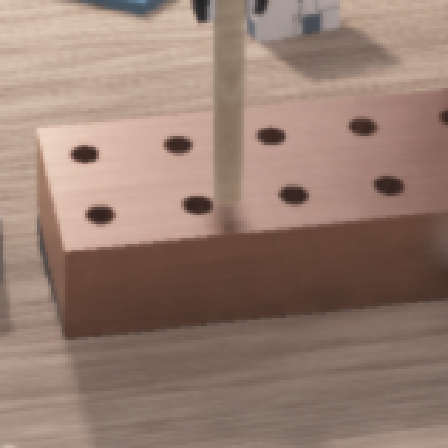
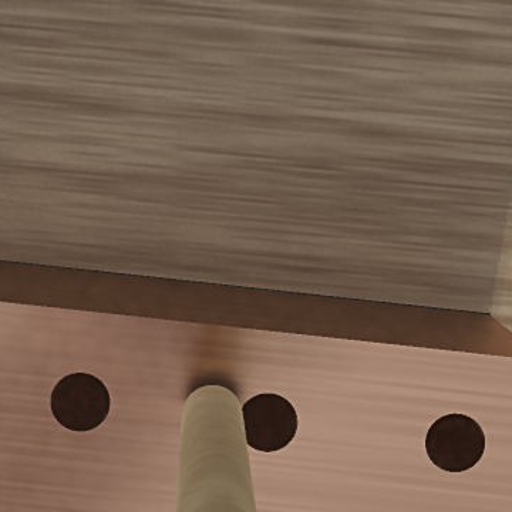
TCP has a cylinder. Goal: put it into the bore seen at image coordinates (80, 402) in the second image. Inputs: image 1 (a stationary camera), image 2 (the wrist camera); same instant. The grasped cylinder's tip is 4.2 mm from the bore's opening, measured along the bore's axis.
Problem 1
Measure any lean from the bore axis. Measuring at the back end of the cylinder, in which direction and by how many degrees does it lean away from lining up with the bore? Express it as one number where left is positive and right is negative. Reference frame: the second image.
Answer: -2°

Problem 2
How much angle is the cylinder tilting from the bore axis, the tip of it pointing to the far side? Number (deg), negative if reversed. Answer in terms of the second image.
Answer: +2

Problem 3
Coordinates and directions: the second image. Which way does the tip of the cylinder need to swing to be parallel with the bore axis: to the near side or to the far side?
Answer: near side
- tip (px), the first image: (227, 194)
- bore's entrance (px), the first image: (293, 195)
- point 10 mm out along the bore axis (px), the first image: (295, 169)
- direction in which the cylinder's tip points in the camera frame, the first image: [0.05, 0.82, 0.57]
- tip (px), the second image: (212, 415)
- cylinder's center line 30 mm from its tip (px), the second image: (214, 487)
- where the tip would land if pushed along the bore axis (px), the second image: (213, 406)
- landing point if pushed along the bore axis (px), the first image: (227, 205)

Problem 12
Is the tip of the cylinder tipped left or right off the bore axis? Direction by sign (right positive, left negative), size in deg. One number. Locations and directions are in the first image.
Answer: +2
